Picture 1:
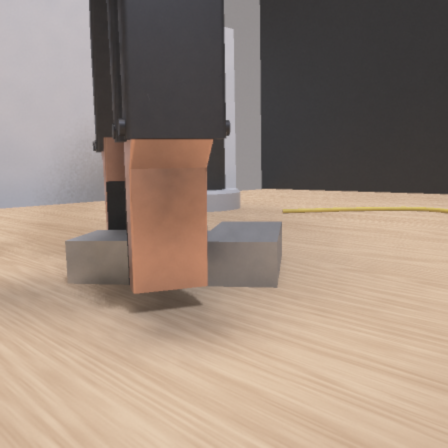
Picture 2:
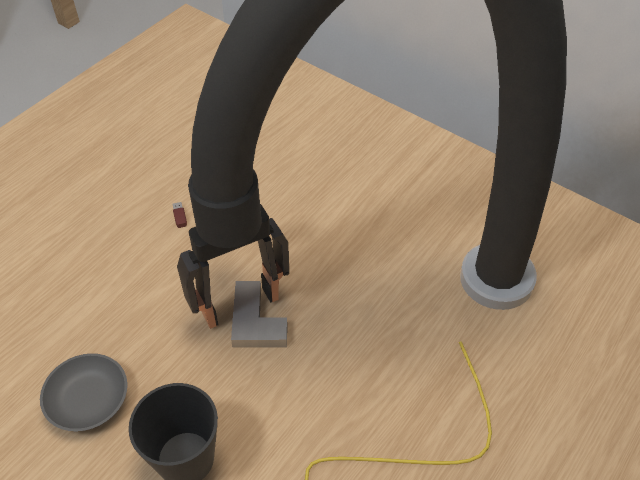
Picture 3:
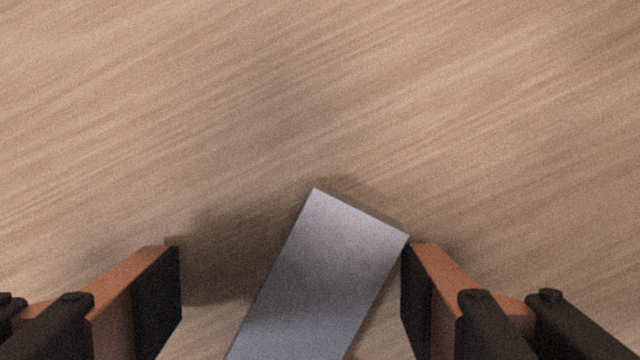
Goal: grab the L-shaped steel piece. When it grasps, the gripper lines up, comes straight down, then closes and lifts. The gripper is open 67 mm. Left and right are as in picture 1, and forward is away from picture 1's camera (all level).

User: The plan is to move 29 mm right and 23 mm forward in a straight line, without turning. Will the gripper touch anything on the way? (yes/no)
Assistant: yes
